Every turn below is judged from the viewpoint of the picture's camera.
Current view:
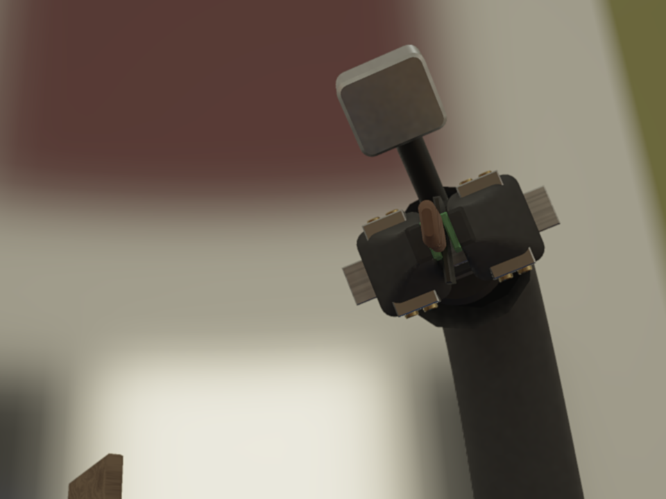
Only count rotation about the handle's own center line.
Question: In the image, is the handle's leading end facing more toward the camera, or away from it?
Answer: Toward

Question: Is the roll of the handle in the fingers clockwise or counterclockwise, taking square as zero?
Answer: Clockwise
